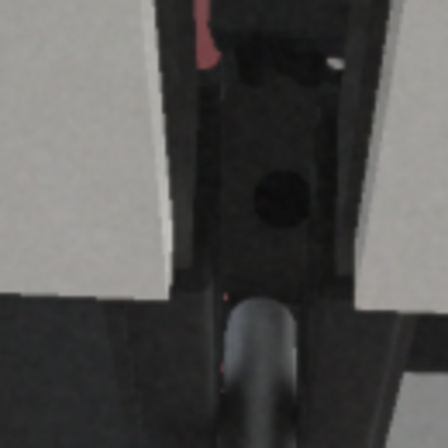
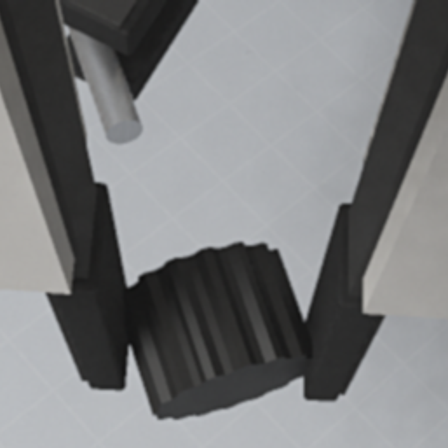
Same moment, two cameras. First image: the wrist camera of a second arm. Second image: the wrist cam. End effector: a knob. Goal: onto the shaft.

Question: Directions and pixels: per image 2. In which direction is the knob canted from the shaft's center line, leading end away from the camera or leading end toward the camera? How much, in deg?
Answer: toward, 4°

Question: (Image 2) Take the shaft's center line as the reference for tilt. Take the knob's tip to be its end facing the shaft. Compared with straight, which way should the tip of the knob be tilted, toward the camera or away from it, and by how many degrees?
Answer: Away from the camera, 4°

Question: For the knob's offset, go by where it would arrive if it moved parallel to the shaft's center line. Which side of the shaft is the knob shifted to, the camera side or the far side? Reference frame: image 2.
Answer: The camera side, 1.6 mm.

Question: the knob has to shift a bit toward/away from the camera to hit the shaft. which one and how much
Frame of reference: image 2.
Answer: away, 1.6 mm

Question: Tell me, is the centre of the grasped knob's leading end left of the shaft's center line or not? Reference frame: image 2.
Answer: no

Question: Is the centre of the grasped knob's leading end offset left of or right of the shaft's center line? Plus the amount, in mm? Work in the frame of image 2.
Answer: right, 3.8 mm
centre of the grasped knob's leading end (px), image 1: [283, 200]
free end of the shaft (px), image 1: [261, 329]
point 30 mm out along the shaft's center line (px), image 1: [264, 235]
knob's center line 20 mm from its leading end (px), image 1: [272, 154]
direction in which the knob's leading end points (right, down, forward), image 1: [0.14, 0.45, -0.88]
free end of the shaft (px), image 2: [124, 132]
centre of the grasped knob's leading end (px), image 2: [200, 281]
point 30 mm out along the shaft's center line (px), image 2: [175, 277]
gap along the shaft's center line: 33.0 mm
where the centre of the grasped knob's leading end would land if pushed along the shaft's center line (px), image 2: [142, 121]
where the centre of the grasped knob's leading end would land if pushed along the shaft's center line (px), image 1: [282, 297]

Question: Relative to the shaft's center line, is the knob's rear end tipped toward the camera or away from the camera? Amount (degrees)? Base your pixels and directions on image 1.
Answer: 0°
